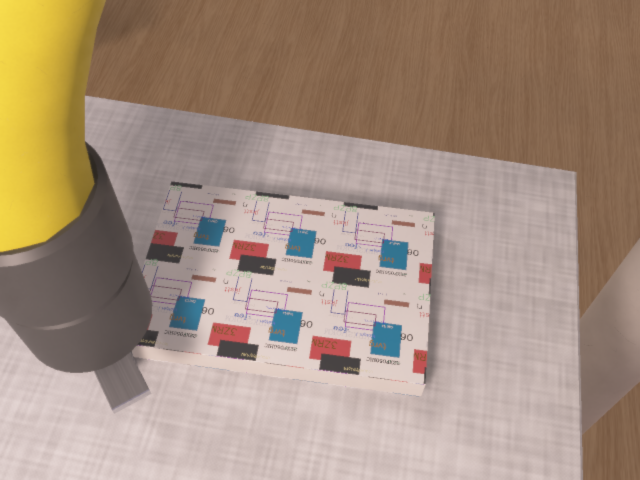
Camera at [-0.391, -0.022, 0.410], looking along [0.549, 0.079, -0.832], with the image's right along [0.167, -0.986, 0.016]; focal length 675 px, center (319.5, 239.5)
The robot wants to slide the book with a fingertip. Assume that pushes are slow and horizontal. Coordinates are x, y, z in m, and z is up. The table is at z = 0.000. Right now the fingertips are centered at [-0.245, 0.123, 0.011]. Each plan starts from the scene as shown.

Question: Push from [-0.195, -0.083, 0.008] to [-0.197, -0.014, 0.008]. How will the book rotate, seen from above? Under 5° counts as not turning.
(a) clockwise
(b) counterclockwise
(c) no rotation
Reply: a

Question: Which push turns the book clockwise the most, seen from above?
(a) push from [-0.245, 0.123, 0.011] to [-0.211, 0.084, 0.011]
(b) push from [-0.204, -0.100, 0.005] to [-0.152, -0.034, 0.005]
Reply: (a)

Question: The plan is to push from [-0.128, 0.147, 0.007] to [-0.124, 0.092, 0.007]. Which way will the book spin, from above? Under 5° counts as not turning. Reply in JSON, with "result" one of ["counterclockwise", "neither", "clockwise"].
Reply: {"result": "clockwise"}

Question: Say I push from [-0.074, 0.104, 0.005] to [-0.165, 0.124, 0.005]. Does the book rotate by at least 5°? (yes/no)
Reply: yes

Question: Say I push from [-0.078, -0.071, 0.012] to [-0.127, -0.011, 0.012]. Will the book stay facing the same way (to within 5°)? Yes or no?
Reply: No

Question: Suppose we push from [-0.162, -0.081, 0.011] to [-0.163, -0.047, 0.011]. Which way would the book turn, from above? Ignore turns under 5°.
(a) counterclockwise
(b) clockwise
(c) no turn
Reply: c

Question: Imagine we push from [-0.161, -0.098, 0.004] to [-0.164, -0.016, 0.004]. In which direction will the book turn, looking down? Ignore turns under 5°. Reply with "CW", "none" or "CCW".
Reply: none

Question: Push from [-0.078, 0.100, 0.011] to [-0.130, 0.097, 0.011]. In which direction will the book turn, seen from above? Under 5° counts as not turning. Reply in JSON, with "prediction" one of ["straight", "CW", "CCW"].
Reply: {"prediction": "CCW"}

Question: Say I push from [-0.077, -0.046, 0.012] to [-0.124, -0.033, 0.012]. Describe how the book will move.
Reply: It slides, and turns clockwise by about 15° (seen from above).

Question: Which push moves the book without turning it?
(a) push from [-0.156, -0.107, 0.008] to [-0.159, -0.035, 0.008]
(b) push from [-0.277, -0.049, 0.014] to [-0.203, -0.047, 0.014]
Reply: (a)
